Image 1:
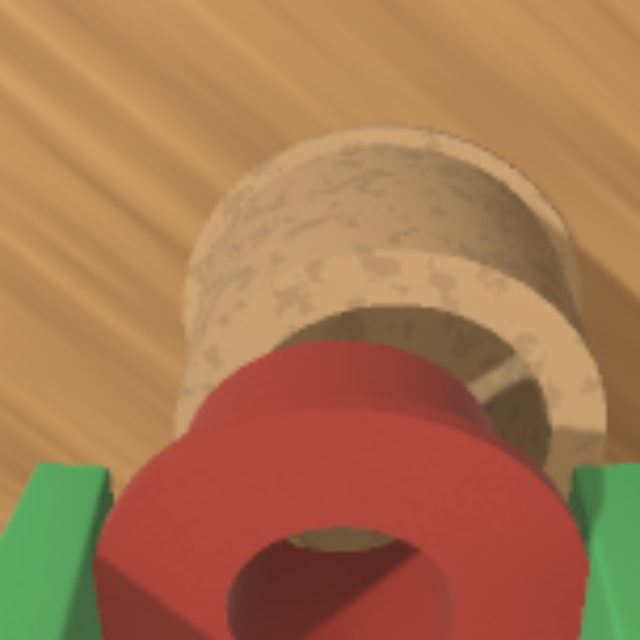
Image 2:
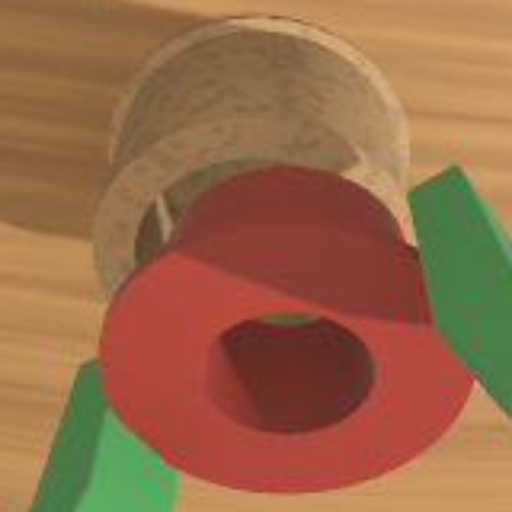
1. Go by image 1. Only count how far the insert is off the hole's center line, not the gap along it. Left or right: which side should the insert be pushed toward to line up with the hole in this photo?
right
